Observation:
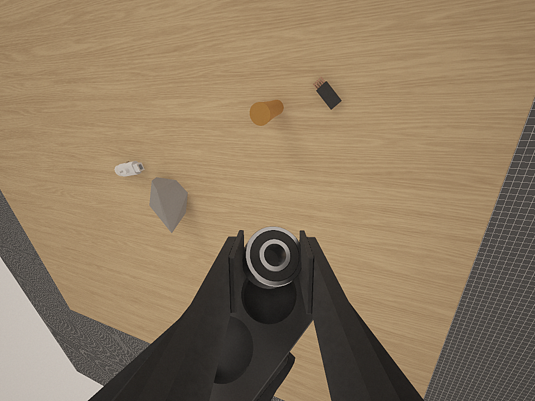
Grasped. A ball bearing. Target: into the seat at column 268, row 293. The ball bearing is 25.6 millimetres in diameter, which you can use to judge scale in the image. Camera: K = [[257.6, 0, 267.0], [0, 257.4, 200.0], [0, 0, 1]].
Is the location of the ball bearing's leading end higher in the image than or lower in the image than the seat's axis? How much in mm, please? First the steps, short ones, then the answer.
Leading end at (268, 260), seat at (268, 293)
Gap along the axis ≈ 8.3 mm
Pushed straight in, it lands at (268, 263)
Its miss has a component of 30.4 px toward the top of the picture
Scale that way ≈ 2.13 px/mm
Offset = 30.4 / 2.13 = 14.3 mm
=> higher, 14.3 mm
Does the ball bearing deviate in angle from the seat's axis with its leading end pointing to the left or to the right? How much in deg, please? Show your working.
Leading end at (268, 260)
10 mm back along its center line: (273, 256)
If it were straight, that would be at (268, 255)
The difference has a component of 5.6 px to the right
At about 2.31 px/mm, that's 5.6 / 2.31 = 2.4 mm
Its rear end leans asin(2.4 / 10) = 14° that way, so its leading end points to the left
=> left, 14°
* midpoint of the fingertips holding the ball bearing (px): (271, 252)
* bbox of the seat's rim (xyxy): [241, 265, 296, 324]
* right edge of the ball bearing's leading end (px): (294, 261)
